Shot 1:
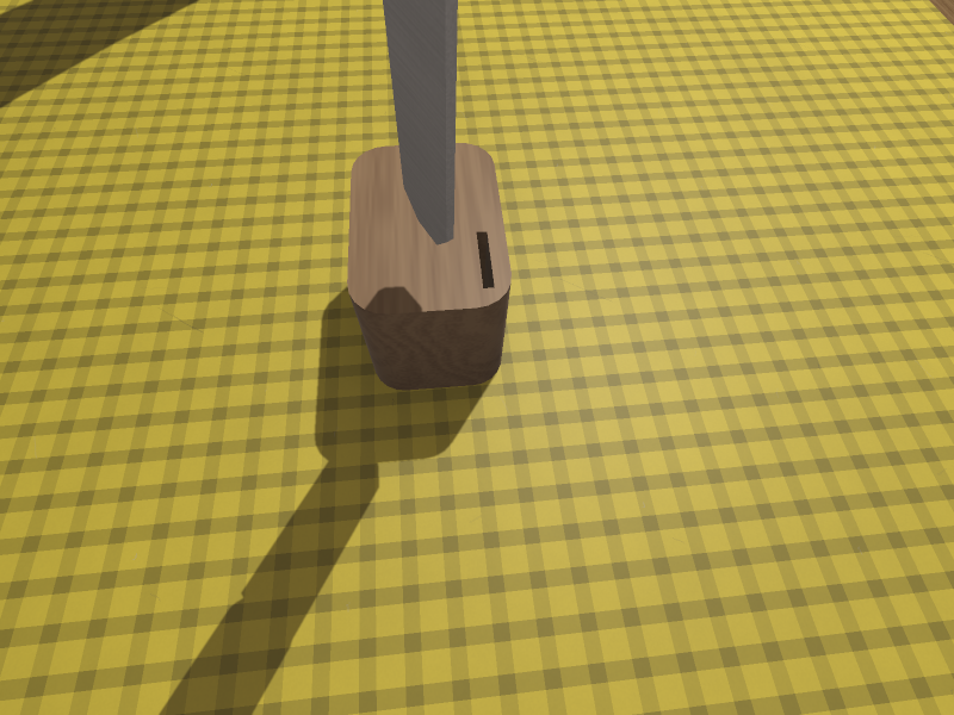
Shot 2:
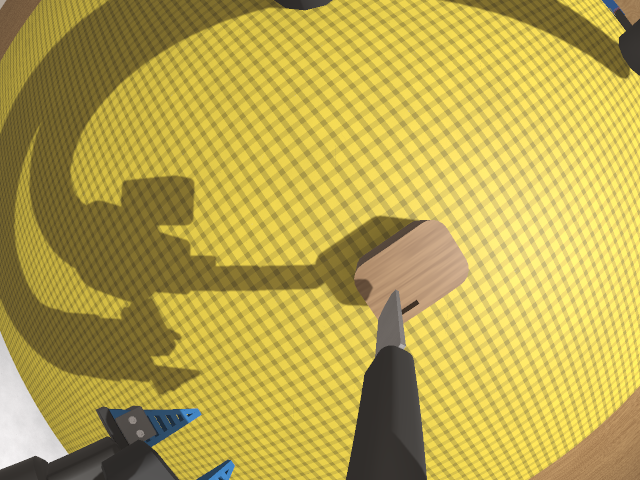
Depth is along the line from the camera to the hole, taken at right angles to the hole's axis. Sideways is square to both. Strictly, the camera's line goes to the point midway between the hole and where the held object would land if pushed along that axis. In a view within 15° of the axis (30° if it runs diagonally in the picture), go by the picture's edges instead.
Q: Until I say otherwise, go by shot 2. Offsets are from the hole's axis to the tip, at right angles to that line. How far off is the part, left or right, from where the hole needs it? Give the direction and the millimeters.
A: 7 mm left

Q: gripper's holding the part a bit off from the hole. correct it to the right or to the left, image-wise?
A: to the right

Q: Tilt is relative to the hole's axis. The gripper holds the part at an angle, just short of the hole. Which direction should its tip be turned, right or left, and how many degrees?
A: Left, 4.6 degrees

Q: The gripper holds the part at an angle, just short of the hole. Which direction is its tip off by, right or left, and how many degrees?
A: Right, 4.6 degrees

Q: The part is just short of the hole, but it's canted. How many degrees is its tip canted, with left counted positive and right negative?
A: -4.6°

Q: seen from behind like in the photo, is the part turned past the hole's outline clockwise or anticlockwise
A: anticlockwise

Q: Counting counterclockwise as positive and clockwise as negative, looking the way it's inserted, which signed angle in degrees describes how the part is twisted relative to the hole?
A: 29.0°

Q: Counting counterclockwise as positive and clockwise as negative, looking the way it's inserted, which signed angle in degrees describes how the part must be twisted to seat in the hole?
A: -29.0°

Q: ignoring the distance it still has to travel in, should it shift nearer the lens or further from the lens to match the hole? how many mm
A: further from the lens, 15 mm

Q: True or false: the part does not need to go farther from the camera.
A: False

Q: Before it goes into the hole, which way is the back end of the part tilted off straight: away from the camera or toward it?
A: The back end is tilted 2.6° away from the camera.

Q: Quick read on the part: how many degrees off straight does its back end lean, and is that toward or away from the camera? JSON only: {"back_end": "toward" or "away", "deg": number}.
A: {"back_end": "away", "deg": 2.6}
